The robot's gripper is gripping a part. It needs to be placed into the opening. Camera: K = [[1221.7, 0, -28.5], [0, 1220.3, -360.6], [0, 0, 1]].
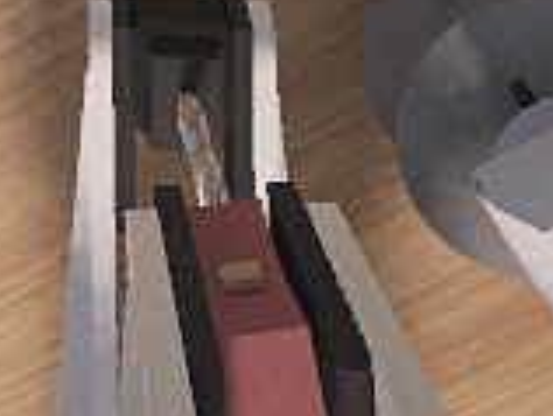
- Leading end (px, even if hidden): [187, 106]
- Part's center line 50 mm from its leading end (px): [268, 389]
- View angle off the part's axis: 23 degrees
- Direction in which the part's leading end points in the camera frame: [0.06, -0.02, 1.00]
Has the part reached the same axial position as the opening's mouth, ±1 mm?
Yes
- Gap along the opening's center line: 0.2 mm
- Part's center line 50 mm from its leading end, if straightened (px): [236, 398]
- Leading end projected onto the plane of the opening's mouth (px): [187, 105]
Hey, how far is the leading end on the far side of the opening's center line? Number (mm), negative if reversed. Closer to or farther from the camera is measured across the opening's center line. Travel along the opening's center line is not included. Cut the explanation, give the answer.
0.2
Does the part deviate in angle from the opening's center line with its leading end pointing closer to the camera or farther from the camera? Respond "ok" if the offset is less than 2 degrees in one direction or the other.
ok
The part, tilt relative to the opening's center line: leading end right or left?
Left
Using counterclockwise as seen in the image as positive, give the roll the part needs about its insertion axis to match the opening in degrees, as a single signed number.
-10
